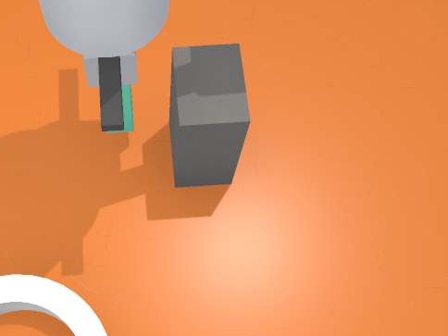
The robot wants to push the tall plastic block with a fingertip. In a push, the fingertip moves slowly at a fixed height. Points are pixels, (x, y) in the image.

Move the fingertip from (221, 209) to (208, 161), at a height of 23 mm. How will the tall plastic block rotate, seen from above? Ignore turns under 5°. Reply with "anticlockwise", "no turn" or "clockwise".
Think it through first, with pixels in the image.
In the image, it goes mostly up.
The center of mass is at (204, 121). Projected to the push's height, it's at (202, 135).
The push's line passes through the center of mass.
Pushing up, through the center of mass, slides it with almost no turn.
Answer: no turn
